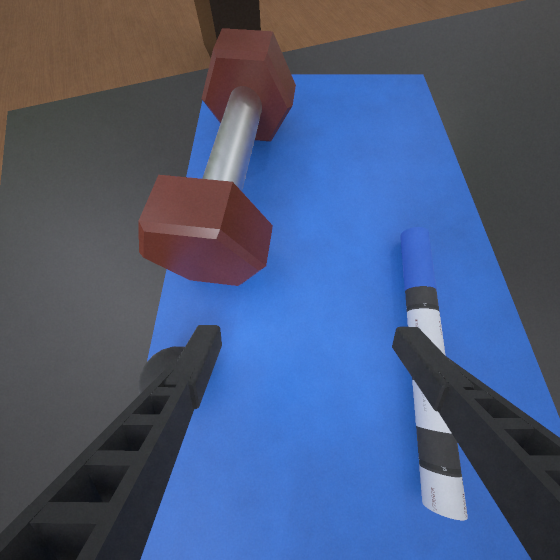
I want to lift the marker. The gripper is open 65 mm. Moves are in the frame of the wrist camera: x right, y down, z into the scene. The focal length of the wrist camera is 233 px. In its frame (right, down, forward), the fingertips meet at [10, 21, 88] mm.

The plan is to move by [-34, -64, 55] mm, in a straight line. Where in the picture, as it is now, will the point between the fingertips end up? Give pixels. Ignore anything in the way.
[241, 210]

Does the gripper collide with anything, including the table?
Yes
